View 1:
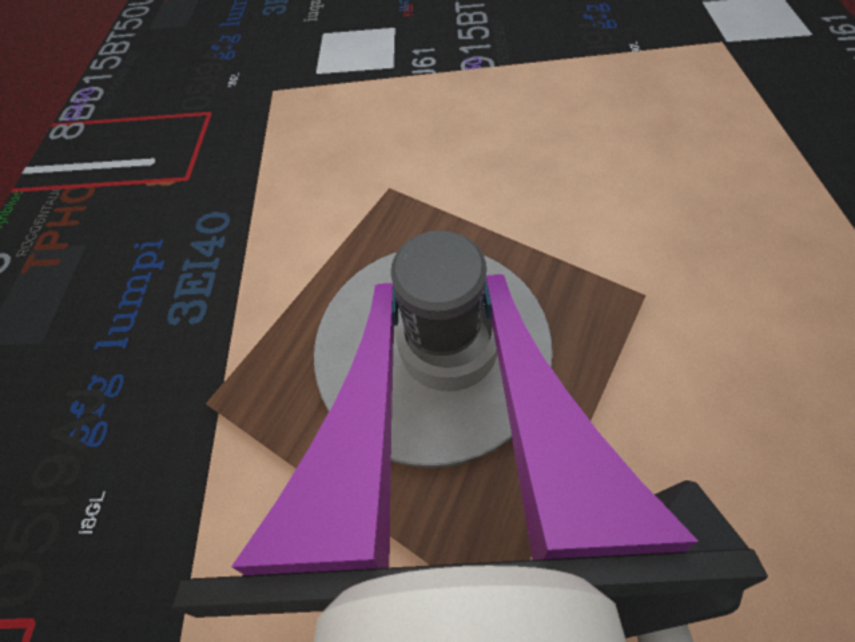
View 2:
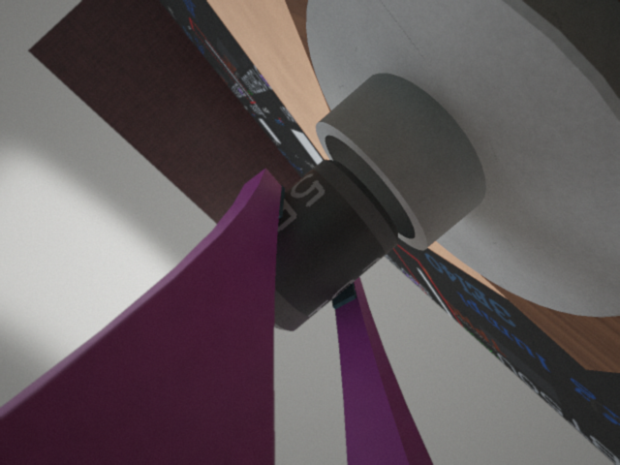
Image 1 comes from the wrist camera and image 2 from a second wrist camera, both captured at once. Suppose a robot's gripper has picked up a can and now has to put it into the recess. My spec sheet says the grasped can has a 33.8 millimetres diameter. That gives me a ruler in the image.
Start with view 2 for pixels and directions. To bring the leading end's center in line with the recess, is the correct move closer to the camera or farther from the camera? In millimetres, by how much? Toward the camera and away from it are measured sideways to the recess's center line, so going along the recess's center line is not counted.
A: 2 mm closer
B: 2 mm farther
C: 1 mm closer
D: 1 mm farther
A
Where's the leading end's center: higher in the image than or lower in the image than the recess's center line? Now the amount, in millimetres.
2 mm lower
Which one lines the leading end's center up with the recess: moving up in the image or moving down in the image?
up
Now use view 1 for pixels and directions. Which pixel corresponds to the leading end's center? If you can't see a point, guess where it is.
(442, 322)
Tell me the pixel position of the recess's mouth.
(447, 326)
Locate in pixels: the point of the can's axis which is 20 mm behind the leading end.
(440, 299)
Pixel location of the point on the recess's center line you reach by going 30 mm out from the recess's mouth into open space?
(445, 290)
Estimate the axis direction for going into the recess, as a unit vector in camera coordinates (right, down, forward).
[0.07, 0.46, 0.88]
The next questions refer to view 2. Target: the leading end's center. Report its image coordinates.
(363, 198)
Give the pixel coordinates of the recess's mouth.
(367, 188)
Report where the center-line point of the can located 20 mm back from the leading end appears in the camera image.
(313, 241)
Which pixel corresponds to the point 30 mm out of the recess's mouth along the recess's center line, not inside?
(291, 253)
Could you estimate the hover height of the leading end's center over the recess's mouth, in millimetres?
2
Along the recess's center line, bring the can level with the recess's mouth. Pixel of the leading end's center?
(370, 193)
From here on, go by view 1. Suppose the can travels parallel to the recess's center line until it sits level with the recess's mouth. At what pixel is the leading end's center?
(442, 324)
